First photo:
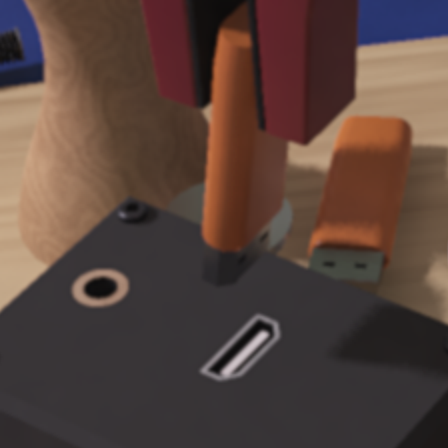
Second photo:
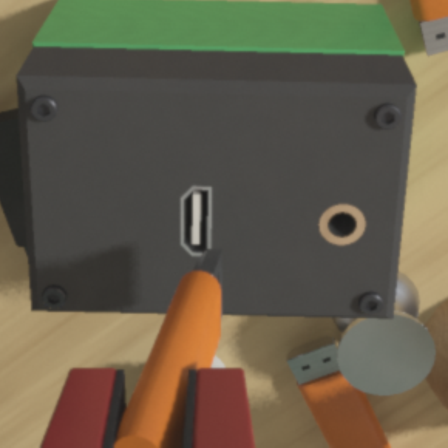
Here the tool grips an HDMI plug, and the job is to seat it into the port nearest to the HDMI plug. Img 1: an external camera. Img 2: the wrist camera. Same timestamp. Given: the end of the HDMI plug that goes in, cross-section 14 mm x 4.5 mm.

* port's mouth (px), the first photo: (244, 349)
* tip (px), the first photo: (239, 260)
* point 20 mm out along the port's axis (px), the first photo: (235, 251)
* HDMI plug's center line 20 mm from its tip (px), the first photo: (247, 168)
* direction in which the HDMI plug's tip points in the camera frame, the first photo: [-0.07, 0.73, 0.68]
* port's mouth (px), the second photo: (196, 221)
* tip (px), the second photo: (210, 280)
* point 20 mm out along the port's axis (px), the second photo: (191, 278)
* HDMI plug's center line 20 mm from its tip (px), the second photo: (187, 345)
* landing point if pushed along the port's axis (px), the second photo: (212, 243)
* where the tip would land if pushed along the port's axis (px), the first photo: (245, 324)
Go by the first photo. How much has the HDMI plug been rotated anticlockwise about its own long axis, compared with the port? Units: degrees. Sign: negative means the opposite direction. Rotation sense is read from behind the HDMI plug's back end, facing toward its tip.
1
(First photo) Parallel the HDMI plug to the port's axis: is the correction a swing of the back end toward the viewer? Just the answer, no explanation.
no
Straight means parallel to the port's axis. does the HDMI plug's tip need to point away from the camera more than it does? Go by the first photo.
no
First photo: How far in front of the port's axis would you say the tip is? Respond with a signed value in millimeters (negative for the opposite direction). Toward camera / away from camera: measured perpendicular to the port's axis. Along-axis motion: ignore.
-6.0
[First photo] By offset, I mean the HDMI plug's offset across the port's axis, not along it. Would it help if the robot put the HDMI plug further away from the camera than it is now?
No
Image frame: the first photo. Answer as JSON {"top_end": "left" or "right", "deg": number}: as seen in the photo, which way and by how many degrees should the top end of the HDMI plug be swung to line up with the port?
{"top_end": "left", "deg": 7}
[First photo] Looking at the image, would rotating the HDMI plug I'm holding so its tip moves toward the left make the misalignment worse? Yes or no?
Yes
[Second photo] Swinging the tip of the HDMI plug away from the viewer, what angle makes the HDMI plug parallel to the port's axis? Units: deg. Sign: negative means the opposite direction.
0
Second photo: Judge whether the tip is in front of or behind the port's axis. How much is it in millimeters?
4.8 mm behind
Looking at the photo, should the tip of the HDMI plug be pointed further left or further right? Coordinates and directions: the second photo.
It should be pointed further left.
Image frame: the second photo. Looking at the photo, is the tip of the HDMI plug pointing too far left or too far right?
It's pointing too far right.
